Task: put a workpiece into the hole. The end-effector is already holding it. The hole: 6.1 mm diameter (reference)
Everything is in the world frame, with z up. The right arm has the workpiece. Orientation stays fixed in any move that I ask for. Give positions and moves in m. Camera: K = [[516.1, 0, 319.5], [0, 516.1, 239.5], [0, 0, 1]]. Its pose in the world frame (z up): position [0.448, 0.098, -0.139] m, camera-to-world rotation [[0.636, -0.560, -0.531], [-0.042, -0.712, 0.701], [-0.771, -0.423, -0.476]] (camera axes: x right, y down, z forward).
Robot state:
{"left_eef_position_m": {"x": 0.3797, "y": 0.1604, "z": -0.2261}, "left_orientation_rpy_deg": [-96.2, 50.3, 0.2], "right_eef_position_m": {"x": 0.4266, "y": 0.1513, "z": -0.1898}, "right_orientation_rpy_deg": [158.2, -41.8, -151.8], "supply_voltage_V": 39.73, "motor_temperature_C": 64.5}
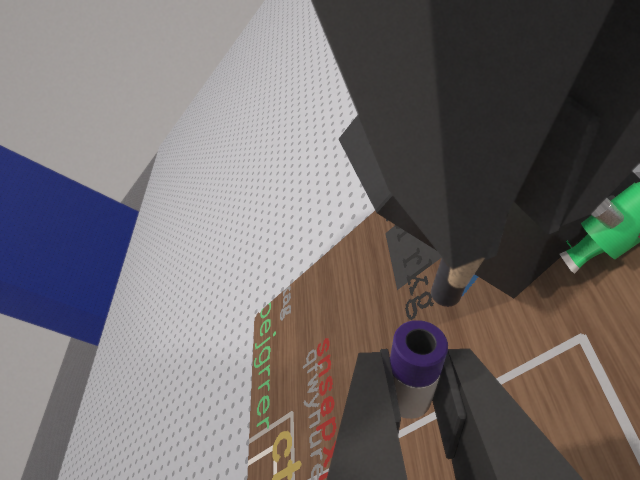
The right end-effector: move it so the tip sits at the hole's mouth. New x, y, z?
{"x": 0.4106, "y": 0.1546, "z": -0.2016}
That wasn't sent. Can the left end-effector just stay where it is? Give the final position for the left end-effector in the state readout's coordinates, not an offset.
{"x": 0.3797, "y": 0.1604, "z": -0.2261}
